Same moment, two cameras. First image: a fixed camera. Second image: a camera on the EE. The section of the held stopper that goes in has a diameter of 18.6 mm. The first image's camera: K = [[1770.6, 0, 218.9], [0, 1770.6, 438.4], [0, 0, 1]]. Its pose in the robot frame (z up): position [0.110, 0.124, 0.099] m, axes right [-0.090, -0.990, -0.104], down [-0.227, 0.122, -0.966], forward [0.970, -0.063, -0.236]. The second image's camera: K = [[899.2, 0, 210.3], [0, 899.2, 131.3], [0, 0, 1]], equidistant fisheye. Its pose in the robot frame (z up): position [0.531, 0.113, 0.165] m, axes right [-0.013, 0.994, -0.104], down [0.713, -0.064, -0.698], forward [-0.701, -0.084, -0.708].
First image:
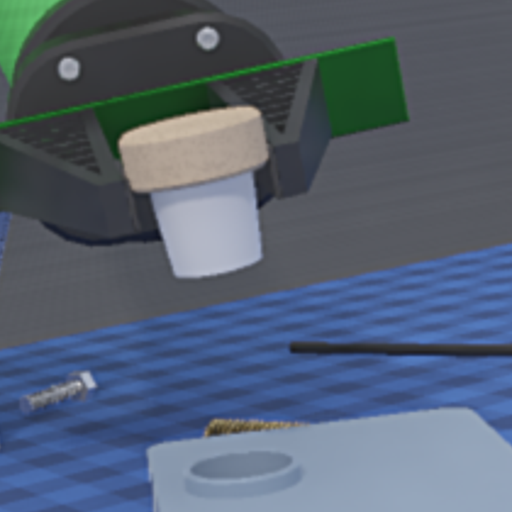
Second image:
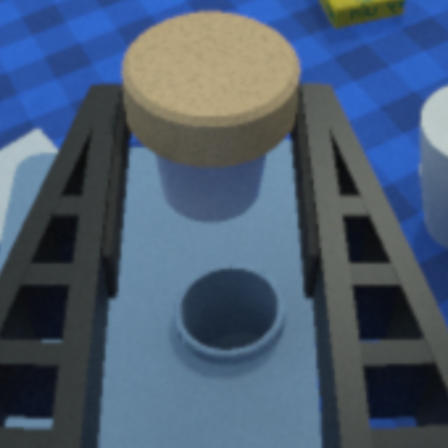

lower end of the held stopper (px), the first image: (218, 264)
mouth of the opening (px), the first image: (241, 464)
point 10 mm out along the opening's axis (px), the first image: (236, 413)
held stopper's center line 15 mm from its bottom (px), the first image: (201, 185)
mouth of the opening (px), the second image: (229, 307)
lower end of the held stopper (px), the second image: (210, 185)
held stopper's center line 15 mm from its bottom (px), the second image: (210, 118)
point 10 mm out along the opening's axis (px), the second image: (224, 279)
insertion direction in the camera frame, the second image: [0.10, 0.70, 0.71]
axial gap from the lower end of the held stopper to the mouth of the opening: 38.1 mm
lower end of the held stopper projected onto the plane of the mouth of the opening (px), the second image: (230, 310)
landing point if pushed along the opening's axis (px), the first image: (239, 464)
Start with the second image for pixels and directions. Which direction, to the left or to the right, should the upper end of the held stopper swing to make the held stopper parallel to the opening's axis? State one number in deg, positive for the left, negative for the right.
6
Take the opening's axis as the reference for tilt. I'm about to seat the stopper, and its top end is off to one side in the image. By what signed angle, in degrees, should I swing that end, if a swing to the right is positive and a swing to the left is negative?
-6°
